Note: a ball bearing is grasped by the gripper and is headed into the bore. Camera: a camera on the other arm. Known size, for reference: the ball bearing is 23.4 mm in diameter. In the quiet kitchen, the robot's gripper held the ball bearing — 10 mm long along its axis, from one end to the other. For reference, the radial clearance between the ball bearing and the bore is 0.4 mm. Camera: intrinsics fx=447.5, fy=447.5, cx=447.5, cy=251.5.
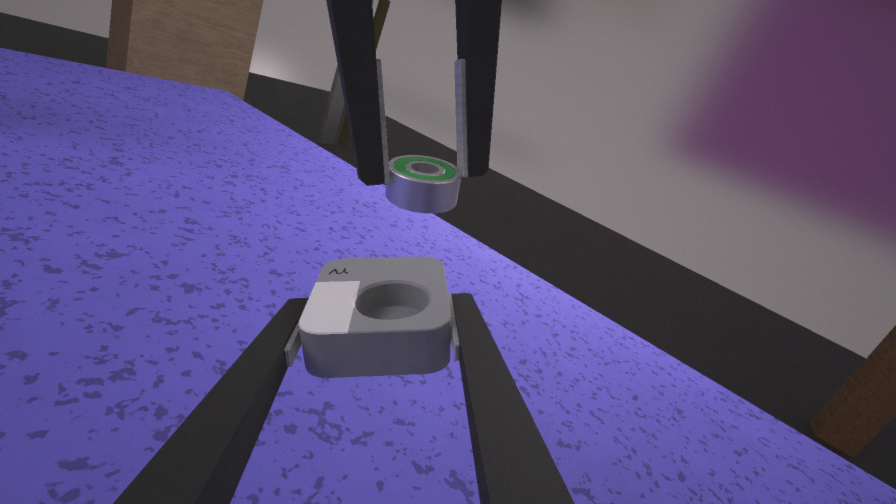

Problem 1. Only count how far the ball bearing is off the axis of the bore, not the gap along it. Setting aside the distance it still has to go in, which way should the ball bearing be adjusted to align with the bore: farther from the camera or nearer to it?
Nearer

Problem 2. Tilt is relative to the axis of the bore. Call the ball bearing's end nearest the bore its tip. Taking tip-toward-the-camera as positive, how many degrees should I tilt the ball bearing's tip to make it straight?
7 degrees

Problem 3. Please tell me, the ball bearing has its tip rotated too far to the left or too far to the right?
Too far to the left.

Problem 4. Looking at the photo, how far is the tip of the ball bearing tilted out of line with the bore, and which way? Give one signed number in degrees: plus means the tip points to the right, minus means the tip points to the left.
-8°

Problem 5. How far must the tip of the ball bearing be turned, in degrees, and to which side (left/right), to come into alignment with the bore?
8 degrees, right

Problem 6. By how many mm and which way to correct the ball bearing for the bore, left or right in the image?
10.6 mm left

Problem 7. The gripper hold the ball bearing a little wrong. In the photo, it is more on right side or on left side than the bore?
Right side

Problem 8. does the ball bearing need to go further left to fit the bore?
yes
